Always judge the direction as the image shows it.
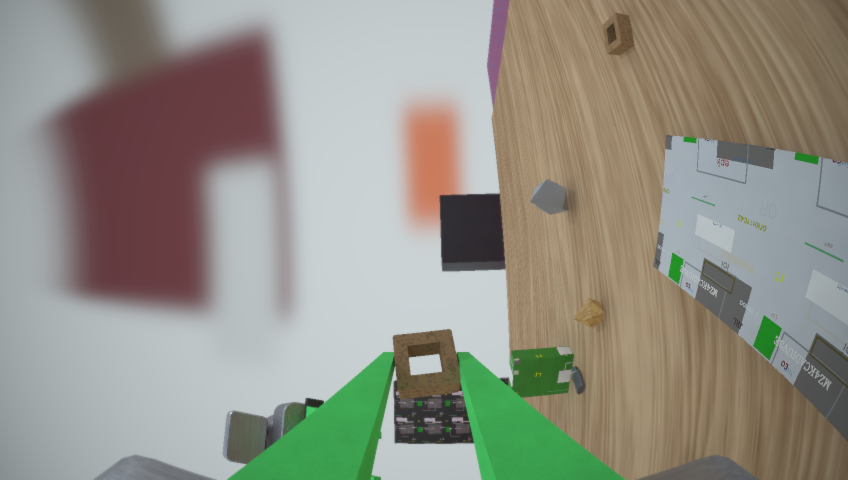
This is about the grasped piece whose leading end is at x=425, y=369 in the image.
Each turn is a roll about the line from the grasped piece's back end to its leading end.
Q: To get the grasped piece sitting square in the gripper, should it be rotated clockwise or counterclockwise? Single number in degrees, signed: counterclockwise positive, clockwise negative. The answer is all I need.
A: -7

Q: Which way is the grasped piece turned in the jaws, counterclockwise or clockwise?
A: counterclockwise

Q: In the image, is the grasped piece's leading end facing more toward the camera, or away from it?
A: away
